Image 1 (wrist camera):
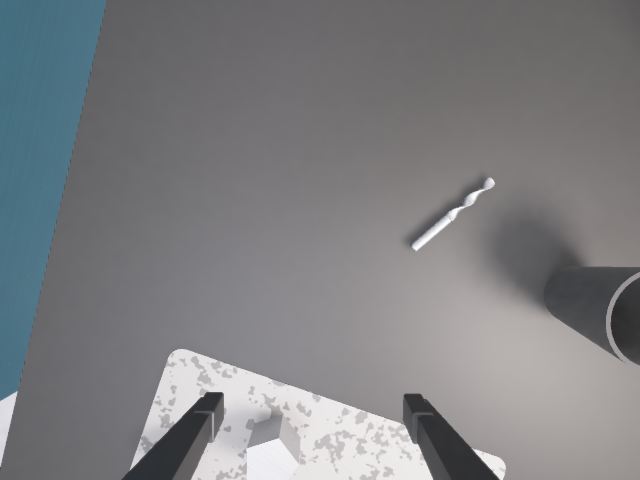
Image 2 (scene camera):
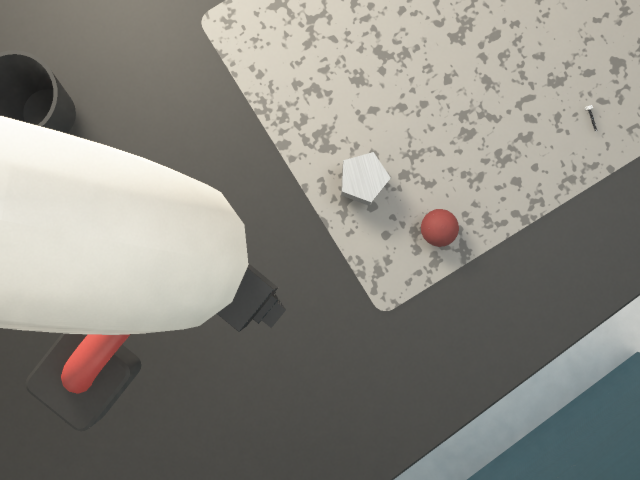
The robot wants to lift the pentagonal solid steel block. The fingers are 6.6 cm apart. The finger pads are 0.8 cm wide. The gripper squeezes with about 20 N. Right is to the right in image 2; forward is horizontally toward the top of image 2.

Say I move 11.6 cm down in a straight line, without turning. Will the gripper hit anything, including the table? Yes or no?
No
